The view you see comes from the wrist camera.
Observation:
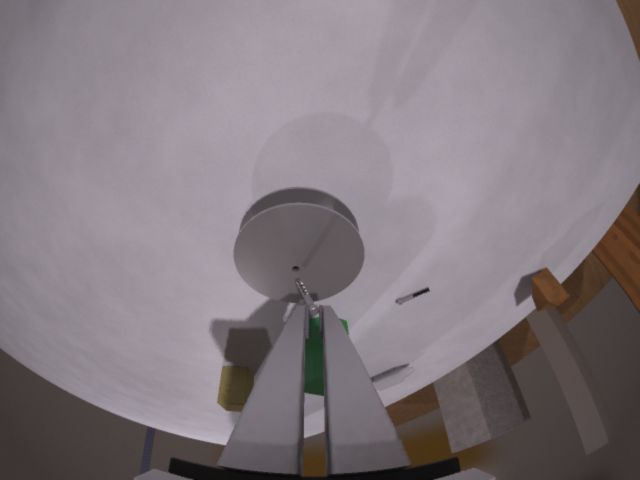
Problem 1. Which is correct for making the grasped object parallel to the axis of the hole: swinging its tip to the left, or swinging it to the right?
Right
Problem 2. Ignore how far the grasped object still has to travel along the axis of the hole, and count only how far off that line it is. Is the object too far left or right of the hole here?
right
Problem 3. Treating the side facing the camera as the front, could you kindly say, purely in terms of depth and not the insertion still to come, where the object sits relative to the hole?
Behind it
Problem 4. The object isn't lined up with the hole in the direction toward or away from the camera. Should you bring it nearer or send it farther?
Nearer
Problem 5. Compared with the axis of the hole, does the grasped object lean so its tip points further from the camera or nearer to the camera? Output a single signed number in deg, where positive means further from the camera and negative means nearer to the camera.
+11
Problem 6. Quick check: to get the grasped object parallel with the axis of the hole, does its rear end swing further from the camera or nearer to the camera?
Further
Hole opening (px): [295, 268]
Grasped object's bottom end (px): [298, 281]
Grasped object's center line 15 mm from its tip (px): [308, 300]
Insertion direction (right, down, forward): [-0.05, -0.61, 0.79]
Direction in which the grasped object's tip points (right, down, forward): [-0.35, -0.43, 0.83]
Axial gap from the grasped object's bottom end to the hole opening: 3.5 mm
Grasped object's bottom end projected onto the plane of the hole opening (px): [298, 276]
